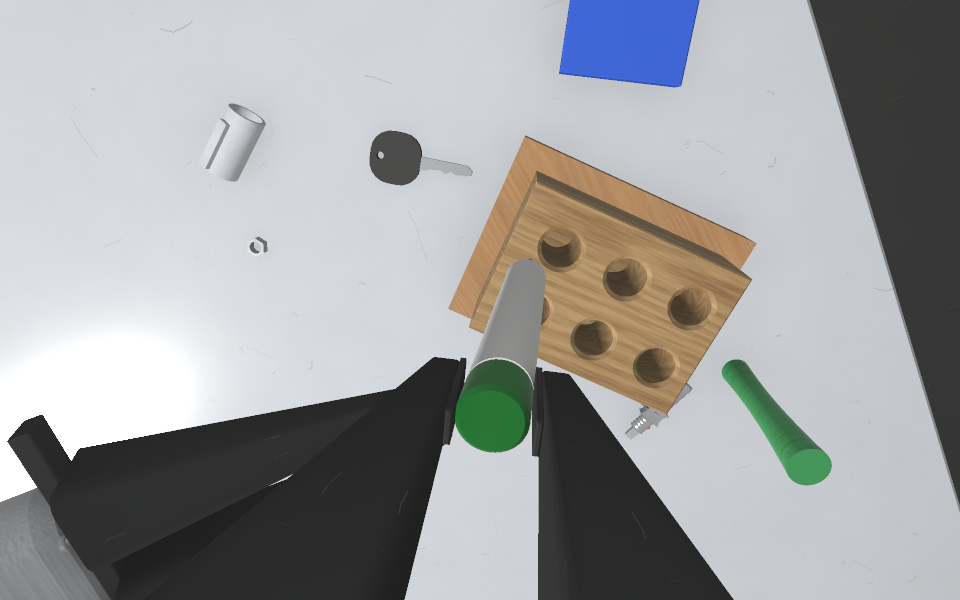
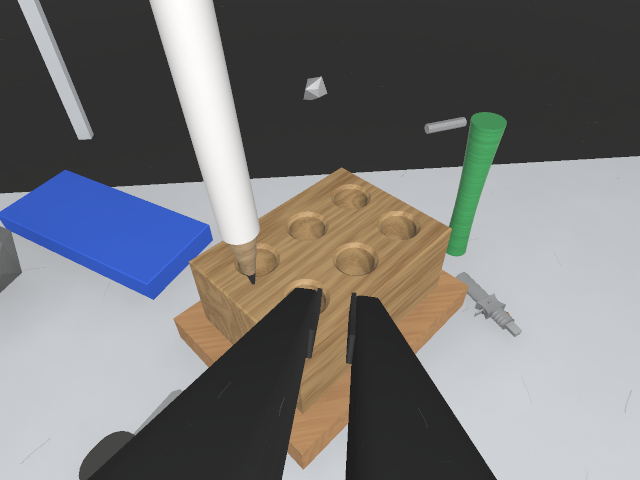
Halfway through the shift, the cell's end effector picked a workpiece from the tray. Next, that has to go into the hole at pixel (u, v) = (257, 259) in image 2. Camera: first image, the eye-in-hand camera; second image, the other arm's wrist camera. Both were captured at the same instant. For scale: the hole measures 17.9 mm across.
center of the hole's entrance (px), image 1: x=561, y=249
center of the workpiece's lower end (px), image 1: x=530, y=260
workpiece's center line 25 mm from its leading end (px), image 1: x=527, y=273
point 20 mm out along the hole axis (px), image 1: x=563, y=260
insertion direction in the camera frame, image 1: [0.09, -0.31, 0.95]
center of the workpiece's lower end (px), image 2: x=253, y=283
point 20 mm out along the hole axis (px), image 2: x=251, y=227
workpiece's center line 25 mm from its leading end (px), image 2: x=243, y=244
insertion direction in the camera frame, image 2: [0.01, 0.72, 0.70]
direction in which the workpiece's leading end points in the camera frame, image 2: [0.05, 0.69, 0.72]
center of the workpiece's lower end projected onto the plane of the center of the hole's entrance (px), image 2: x=253, y=283
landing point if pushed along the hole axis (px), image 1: x=530, y=260
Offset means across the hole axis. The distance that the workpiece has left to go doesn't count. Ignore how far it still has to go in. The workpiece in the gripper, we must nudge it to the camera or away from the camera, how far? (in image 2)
Away from the camera, 14.3 mm.
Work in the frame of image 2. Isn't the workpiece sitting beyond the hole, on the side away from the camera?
No
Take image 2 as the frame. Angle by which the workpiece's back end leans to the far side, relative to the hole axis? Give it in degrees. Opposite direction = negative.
-1
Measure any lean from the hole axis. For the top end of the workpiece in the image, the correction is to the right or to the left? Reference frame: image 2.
right
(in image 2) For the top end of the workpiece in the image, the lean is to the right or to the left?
left
